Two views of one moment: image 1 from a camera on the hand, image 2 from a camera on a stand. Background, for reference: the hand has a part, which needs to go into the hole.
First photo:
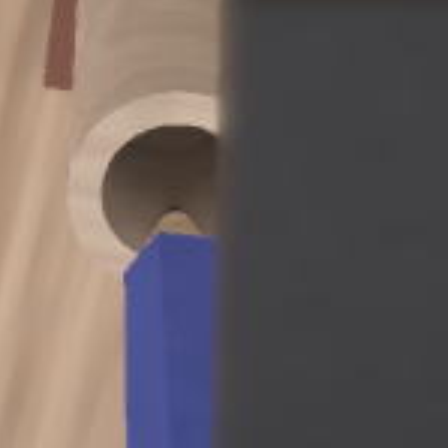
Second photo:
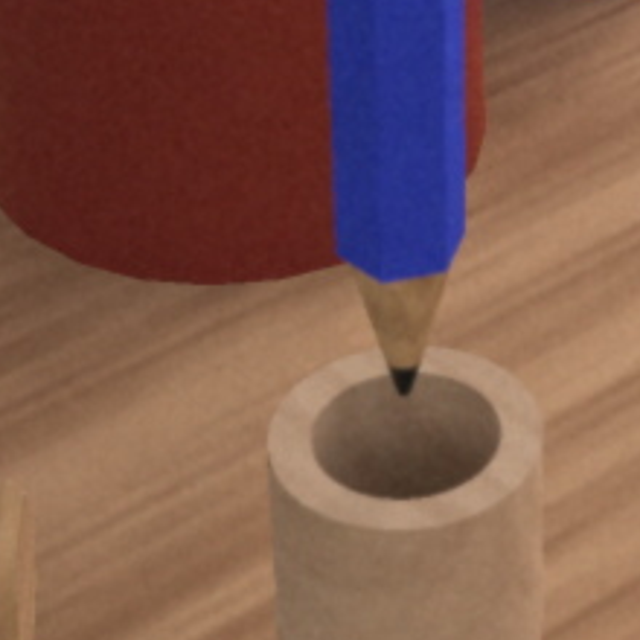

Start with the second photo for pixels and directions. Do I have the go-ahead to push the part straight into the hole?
Yes. It's lined up and straight, so guide it straight in.
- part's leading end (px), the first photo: [174, 210]
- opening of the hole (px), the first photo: [176, 194]
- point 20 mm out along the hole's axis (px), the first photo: [184, 281]
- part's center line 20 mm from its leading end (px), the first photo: [181, 300]
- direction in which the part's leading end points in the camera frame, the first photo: [0.00, -0.35, 0.94]
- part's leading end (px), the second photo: [404, 392]
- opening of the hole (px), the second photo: [406, 434]
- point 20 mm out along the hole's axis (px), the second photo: [402, 243]
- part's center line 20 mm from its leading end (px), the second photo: [400, 197]
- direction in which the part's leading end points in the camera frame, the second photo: [-0.08, 0.84, 0.54]
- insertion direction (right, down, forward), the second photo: [-0.08, 0.84, 0.54]
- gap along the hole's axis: 5.2 mm
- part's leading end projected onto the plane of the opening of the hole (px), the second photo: [405, 440]
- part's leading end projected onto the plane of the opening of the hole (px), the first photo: [172, 189]
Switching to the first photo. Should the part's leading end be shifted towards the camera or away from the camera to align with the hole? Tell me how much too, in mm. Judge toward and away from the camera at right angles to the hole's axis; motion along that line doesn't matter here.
0.6 mm away
